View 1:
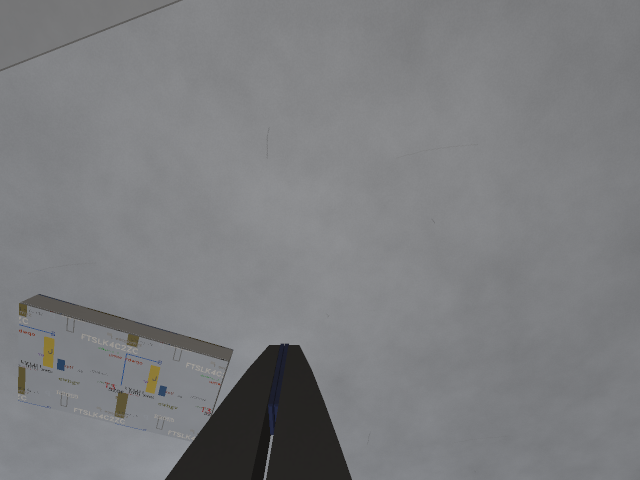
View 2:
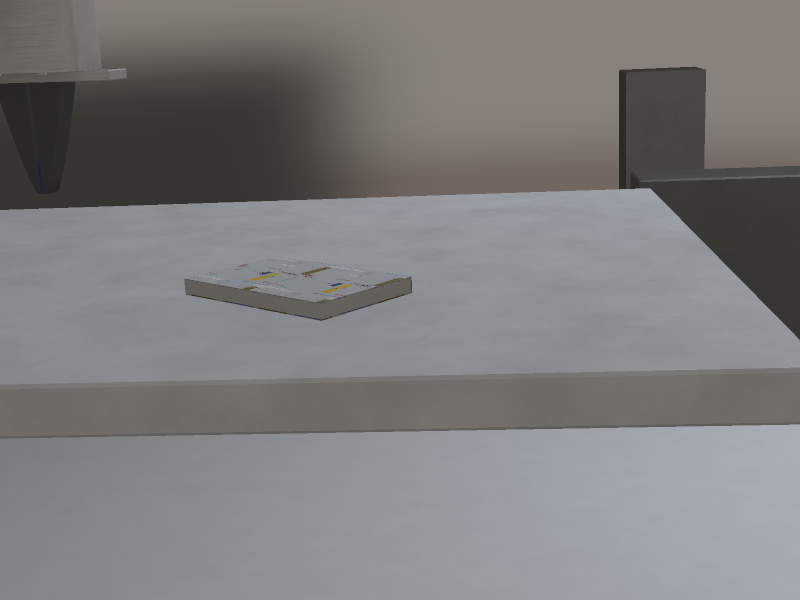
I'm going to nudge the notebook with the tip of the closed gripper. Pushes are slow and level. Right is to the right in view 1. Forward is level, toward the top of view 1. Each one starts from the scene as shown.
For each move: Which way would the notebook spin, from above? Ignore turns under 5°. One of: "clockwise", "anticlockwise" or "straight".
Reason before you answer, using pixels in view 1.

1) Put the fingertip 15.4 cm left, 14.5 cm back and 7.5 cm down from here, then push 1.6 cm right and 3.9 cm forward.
Center of mass: [126, 374]
Path: [111, 434] to [119, 396]
Looking along the push, its line passes 0.1 cm left of the center of mass.
That leaves almost no lever to turn it.
Answer: straight

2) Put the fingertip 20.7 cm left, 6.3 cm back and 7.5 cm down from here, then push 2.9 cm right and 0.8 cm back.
Center of mass: [126, 374]
Path: [3, 350] to [50, 359]
The line of the push goes through the center of mass.
That leaves almost no lever to turn it.
Answer: straight
